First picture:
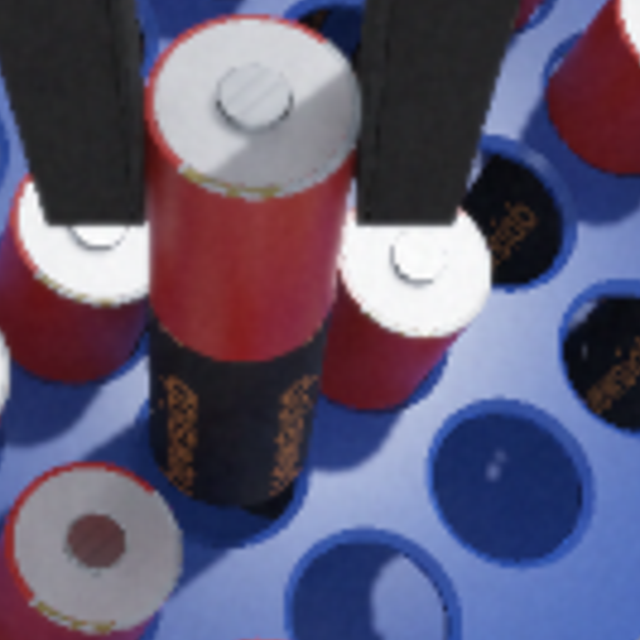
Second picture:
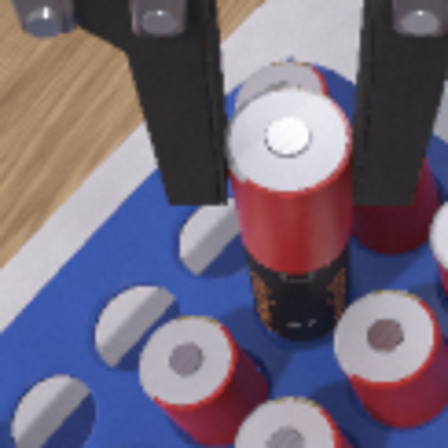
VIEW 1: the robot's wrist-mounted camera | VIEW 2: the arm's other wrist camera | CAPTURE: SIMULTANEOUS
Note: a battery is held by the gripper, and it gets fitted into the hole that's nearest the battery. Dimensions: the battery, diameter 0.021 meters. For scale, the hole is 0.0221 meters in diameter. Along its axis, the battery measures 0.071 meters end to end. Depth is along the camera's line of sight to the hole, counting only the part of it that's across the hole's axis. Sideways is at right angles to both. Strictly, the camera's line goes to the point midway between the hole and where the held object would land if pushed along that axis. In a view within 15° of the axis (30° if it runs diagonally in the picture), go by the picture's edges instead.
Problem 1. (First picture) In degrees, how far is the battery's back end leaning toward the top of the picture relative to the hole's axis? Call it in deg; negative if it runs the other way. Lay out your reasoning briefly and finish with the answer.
Tip at (229, 435)
50 mm back along its center line: (245, 219)
If it were straight, that would be at (345, 258)
The difference has a component of 32.8 px toward the top of the picture
At about 8.6 px/mm, that's 32.8 / 8.6 = 3.8 mm
Its back end leans asin(3.8 / 50) = 4° that way, so its tip points toward the bottom of the picture
So: +4

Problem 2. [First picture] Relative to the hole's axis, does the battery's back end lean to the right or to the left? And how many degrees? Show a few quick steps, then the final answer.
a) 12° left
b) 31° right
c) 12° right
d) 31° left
Tip at (229, 435)
50 mm back along its center line: (245, 219)
If it were straight, that would be at (345, 258)
The difference has a component of 97.5 px to the left
At about 9.21 px/mm, that's 97.5 / 9.21 = 10.6 mm
Its back end leans asin(10.6 / 50) = 12° that way, so its tip points to the right
So: a

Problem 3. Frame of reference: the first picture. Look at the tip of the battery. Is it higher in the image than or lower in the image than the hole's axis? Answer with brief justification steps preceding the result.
Tip at (229, 435), hole at (220, 458)
Gap along the axis ≈ 5.0 mm
Pushed straight in, it lands at (220, 449)
Its miss has a component of 9.5 px toward the top of the picture
Scale that way ≈ 7.08 px/mm
Offset = 9.5 / 7.08 = 1.3 mm
So: Higher

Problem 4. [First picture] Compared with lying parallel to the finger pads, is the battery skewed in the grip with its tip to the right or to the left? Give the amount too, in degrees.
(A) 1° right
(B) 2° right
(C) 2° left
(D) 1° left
C
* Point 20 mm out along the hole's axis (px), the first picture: (260, 399)
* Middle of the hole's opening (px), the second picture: (307, 301)
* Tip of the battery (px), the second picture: (302, 296)
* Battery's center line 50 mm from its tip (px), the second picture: (292, 194)
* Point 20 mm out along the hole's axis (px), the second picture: (284, 260)
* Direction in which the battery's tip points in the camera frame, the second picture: [0.04, 0.23, 0.97]
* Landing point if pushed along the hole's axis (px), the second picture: (307, 306)
